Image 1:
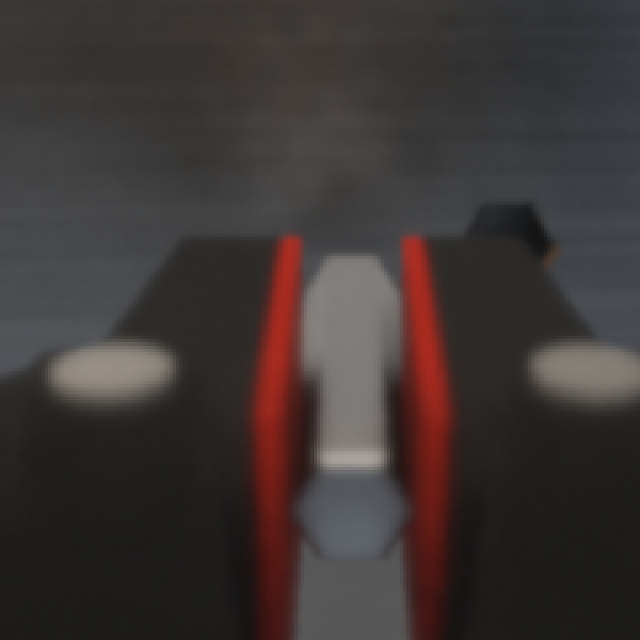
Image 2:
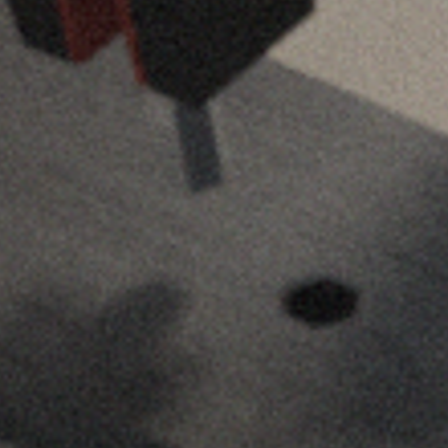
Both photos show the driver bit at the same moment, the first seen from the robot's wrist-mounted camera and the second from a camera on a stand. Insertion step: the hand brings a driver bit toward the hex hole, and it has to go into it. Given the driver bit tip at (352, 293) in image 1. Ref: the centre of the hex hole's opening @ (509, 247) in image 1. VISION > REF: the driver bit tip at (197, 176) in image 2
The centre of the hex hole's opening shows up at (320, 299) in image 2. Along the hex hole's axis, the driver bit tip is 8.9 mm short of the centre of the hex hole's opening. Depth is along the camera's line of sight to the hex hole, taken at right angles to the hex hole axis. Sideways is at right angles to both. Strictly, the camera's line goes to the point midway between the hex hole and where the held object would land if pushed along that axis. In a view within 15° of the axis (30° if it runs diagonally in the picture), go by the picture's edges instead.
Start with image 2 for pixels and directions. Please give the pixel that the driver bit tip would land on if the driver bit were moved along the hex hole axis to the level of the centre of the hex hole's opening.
(208, 250)

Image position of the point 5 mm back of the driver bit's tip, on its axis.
(188, 131)

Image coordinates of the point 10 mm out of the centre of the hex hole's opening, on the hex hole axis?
(311, 216)

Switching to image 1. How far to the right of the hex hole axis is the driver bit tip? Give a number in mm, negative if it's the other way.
-11.7

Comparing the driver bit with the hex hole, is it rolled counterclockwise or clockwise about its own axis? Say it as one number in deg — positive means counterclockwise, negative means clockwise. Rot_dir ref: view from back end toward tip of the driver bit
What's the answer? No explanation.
1

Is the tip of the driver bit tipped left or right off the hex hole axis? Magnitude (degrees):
Right, 4°

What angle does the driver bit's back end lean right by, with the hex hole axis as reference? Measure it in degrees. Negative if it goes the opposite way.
-4

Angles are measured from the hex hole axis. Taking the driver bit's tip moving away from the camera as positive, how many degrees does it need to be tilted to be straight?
-2°

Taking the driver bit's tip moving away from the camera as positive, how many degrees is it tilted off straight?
2°

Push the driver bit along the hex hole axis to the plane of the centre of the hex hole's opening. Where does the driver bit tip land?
(342, 253)

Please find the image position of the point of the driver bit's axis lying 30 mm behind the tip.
(352, 498)

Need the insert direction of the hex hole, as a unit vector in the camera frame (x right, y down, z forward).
[-0.08, -0.29, 0.95]

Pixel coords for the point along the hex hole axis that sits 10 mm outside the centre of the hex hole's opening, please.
(536, 292)

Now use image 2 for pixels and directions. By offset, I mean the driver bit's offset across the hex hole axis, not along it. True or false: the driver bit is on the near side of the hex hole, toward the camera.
False

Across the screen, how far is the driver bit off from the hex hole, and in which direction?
9.5 mm to the left
